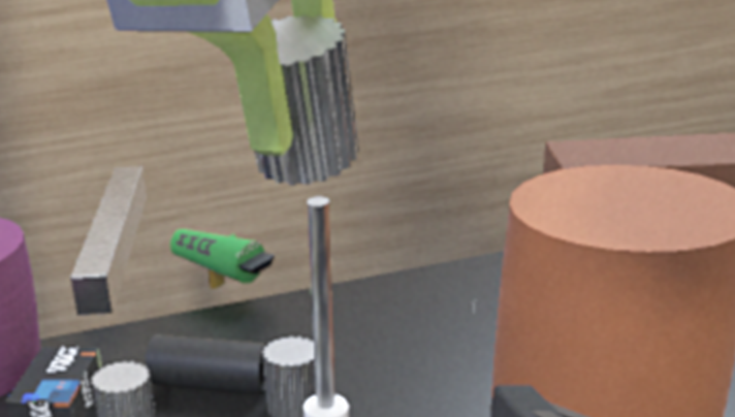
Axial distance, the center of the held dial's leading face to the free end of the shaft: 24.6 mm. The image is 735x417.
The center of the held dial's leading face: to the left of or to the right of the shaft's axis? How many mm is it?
left, 1.8 mm
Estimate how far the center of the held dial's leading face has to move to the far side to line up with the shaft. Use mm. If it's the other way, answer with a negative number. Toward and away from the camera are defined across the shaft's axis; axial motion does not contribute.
40.4
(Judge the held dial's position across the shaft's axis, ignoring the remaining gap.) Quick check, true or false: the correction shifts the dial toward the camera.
False
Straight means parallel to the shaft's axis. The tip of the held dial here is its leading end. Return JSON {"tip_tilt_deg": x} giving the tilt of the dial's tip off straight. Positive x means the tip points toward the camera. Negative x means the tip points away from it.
{"tip_tilt_deg": -12}
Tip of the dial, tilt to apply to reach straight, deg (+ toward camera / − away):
12°
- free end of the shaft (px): [318, 201]
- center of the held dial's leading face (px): [307, 157]
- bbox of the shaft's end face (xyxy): [307, 197, 328, 205]
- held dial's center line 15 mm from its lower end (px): [295, 84]
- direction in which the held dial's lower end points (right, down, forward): [0.19, 0.74, 0.65]
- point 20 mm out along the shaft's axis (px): [314, 119]
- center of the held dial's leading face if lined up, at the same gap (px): [314, 98]
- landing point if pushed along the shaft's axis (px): [312, 274]
